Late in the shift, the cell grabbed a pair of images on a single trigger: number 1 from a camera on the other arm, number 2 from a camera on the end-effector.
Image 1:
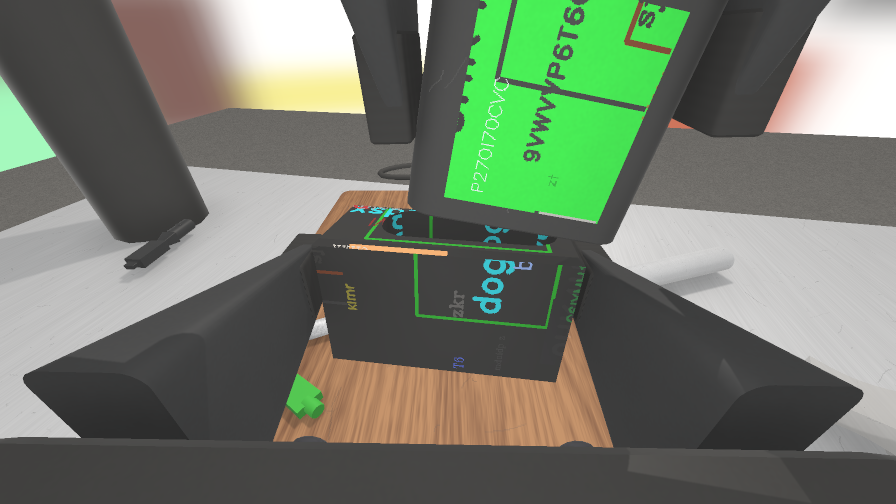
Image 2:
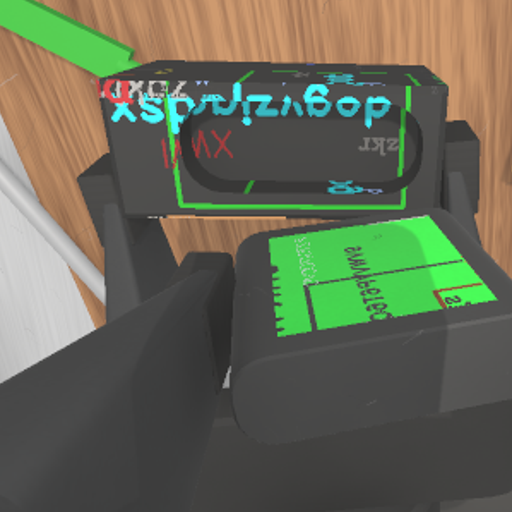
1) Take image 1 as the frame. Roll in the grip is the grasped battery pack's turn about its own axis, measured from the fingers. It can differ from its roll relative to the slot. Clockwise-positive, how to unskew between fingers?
+6°
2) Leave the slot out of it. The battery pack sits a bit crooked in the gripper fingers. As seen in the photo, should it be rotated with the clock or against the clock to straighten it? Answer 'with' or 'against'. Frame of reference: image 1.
with
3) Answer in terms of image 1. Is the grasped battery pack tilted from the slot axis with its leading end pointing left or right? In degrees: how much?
left, 9°
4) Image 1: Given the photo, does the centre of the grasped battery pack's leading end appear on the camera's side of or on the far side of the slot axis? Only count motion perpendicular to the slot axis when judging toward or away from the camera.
camera's side
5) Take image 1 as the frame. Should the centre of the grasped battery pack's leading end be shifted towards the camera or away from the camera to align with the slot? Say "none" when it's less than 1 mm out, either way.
away
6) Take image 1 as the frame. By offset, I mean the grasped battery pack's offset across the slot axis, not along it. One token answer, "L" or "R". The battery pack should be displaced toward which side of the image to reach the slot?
L
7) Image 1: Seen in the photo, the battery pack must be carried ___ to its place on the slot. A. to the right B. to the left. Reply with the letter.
B
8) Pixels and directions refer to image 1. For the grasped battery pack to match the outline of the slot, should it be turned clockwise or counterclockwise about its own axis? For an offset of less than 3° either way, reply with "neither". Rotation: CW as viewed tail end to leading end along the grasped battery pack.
clockwise
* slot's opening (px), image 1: (468, 226)
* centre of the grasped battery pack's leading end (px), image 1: (509, 217)
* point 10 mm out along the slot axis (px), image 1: (470, 196)
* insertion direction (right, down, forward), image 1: [-0.03, 0.88, 0.47]
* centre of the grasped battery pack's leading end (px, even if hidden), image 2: (349, 252)
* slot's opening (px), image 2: (302, 149)
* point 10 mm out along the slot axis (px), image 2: (299, 160)
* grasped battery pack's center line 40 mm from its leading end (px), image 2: (389, 351)
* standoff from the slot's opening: 12.0 mm
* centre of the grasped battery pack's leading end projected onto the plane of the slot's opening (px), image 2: (349, 232)
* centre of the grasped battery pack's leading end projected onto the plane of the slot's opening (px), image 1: (504, 260)
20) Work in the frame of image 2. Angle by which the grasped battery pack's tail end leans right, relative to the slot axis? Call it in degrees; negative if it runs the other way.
9
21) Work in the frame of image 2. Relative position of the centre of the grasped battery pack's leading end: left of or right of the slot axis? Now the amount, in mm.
right, 12.7 mm
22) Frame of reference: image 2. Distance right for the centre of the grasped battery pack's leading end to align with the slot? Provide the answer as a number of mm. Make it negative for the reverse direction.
-12.7
